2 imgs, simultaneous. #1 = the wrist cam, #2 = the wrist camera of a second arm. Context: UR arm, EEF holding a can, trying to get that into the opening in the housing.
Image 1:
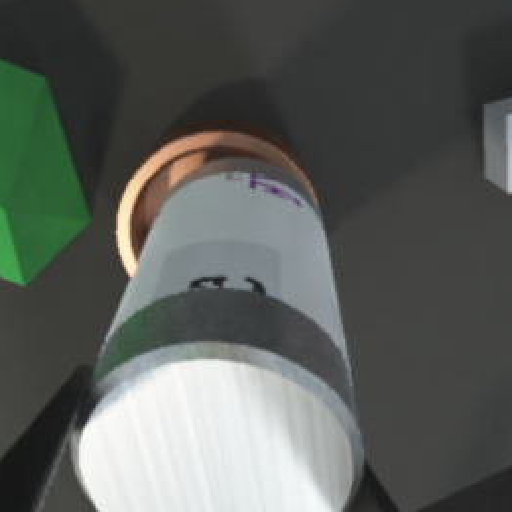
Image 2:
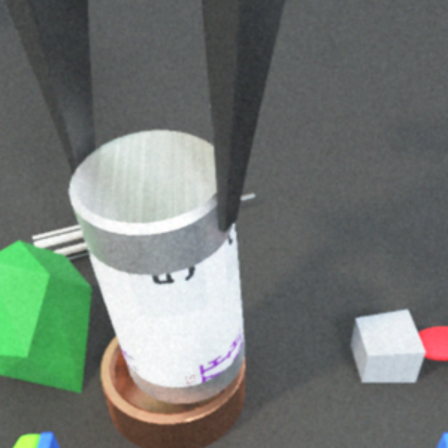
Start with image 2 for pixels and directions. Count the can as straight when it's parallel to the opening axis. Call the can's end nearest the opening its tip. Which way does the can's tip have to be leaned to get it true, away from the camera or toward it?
Toward
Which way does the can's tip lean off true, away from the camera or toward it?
Away
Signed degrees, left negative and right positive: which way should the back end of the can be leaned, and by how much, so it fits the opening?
+3°
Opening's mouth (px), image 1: [218, 235]
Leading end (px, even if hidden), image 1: [239, 236]
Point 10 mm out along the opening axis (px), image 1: [217, 246]
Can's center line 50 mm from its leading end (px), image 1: [230, 321]
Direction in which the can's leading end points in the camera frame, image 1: [0.07, -0.48, 0.87]
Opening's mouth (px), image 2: [173, 361]
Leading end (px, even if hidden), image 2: [186, 355]
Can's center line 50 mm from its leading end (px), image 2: [171, 279]
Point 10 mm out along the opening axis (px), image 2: [171, 347]
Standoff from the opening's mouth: 4 mm
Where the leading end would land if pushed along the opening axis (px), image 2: [187, 361]
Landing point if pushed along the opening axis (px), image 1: [239, 232]
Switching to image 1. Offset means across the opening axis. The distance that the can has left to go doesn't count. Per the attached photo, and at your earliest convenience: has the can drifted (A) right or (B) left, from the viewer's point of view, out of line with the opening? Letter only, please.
A
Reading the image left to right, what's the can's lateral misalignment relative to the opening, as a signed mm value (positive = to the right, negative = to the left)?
+6 mm
